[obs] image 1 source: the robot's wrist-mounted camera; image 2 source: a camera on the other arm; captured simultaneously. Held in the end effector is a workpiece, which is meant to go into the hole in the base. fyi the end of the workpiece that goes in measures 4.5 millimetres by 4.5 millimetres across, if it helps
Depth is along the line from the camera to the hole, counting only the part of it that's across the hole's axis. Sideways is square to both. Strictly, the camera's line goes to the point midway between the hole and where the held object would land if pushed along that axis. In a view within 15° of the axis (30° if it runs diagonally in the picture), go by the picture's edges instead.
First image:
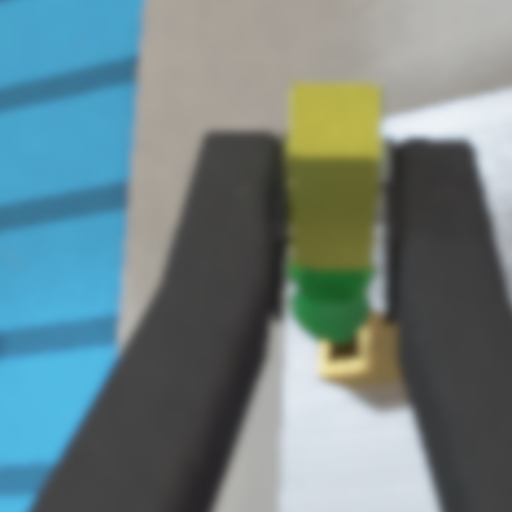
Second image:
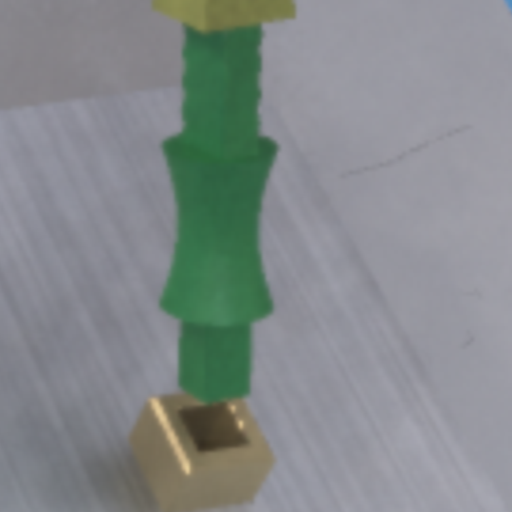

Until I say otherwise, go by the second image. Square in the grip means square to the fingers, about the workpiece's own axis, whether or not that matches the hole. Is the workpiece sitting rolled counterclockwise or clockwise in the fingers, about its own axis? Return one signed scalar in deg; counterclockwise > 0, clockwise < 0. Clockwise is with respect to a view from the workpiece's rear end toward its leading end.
0
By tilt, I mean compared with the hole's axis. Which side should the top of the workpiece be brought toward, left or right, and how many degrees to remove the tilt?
Right, 24°
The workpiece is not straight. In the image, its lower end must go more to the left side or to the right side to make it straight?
left
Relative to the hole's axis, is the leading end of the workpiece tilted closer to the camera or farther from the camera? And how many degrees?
25 deg closer
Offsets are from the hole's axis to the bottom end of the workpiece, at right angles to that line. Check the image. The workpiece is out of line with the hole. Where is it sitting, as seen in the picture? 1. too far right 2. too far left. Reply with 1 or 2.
2
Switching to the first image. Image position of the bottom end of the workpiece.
(330, 326)
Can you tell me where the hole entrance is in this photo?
(343, 343)
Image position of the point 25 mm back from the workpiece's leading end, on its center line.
(332, 262)
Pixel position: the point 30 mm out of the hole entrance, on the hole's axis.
(205, 281)
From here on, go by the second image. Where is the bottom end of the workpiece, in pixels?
(214, 392)
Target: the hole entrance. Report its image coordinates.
(213, 426)
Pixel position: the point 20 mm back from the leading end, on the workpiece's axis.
(218, 178)
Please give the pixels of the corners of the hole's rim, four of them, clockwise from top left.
(177, 408), (227, 400), (249, 443), (199, 451)
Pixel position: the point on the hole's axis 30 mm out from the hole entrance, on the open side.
(328, 215)
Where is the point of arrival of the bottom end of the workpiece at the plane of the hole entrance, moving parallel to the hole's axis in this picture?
(198, 420)
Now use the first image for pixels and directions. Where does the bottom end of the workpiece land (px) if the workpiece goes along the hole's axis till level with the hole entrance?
(349, 334)
